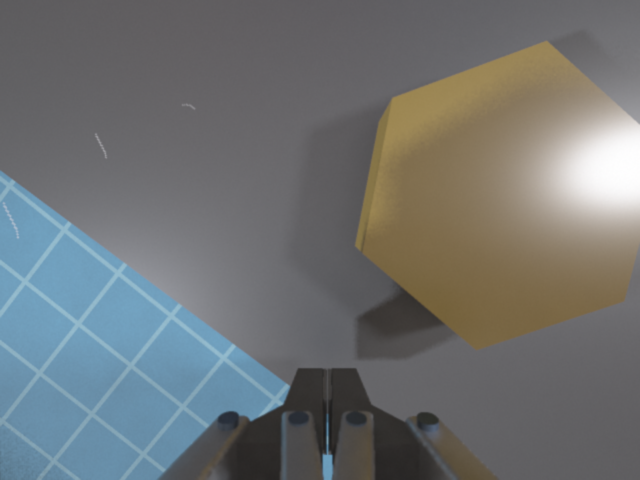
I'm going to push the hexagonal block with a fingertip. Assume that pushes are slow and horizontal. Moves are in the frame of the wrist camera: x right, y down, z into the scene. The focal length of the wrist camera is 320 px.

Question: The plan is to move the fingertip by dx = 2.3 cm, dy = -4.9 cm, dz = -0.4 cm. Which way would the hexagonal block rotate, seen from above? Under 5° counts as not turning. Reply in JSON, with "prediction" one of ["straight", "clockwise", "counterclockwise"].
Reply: {"prediction": "clockwise"}

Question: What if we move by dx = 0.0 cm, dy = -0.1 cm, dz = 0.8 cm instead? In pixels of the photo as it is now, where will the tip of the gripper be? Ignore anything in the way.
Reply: (326, 376)

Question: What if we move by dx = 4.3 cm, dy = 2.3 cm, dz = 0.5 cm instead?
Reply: (460, 456)
